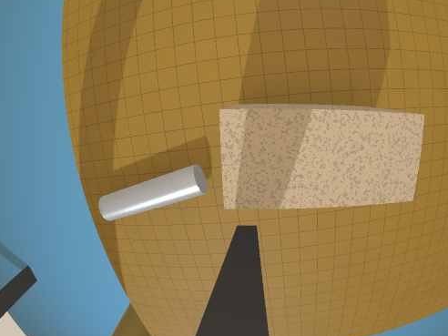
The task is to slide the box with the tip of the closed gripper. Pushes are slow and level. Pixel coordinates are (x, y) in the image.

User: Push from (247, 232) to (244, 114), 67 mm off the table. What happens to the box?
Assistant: It slides, and turns clockwise by about 40° (seen from above).
